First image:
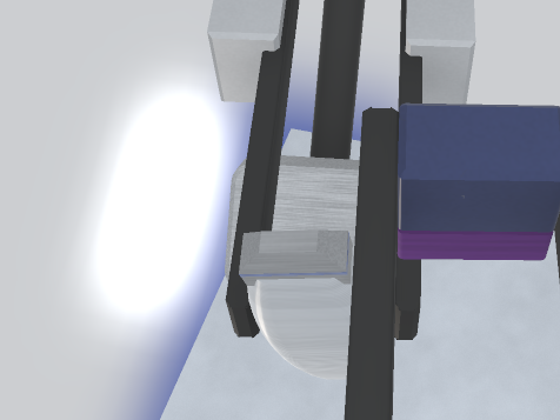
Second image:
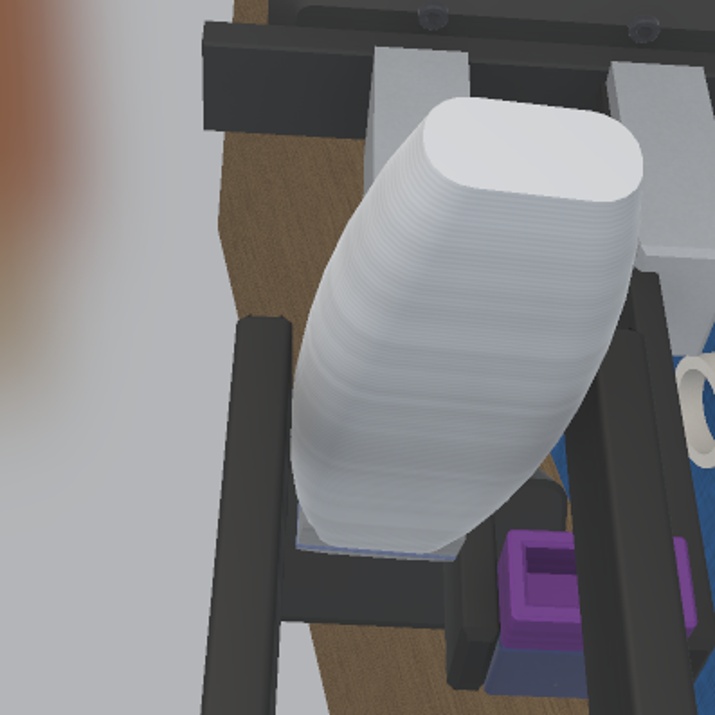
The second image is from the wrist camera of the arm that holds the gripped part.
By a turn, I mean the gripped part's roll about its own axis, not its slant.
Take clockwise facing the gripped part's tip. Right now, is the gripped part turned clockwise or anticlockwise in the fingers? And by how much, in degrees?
0 deg
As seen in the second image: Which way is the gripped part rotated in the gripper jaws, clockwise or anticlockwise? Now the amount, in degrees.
0 deg
